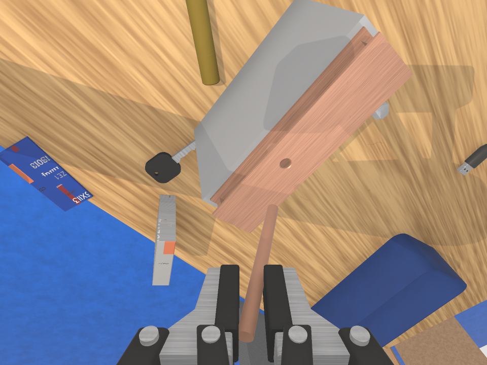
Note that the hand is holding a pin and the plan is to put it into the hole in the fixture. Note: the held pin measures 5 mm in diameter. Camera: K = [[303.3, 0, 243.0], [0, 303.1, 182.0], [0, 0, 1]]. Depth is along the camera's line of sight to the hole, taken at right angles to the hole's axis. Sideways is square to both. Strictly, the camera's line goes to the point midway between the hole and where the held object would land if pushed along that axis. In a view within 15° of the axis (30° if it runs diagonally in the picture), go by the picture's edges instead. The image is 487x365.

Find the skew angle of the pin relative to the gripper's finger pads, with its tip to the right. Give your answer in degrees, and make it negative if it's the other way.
12
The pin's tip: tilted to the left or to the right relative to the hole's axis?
right
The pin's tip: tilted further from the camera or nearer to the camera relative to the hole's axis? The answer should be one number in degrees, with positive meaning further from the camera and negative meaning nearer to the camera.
14
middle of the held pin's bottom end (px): (272, 208)
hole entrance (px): (285, 163)
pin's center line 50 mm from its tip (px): (252, 301)
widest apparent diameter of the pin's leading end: 11 px
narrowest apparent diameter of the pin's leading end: 9 px
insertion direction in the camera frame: [-0.18, -0.58, 0.80]
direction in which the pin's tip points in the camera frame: [0.21, -0.51, 0.84]
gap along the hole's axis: 33.0 mm
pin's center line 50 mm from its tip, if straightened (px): (313, 310)
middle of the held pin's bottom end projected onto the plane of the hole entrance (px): (256, 168)
